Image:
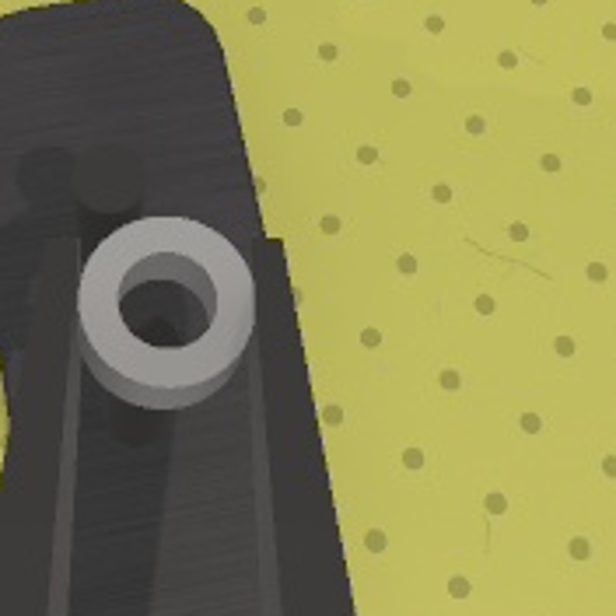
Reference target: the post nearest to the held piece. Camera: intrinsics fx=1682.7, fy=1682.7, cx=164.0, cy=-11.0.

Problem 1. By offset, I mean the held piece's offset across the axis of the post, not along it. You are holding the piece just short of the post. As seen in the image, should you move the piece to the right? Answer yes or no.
No

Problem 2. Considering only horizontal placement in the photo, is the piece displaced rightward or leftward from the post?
It's displaced rightward.
